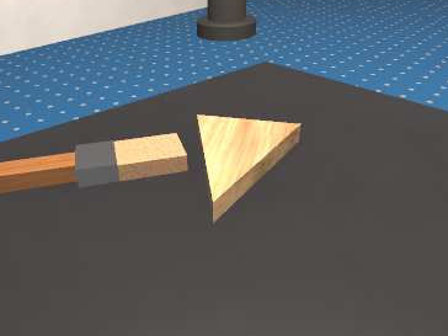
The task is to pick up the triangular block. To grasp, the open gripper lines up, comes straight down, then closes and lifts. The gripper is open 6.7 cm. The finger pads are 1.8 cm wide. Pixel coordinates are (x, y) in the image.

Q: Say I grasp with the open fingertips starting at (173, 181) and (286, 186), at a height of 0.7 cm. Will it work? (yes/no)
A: yes
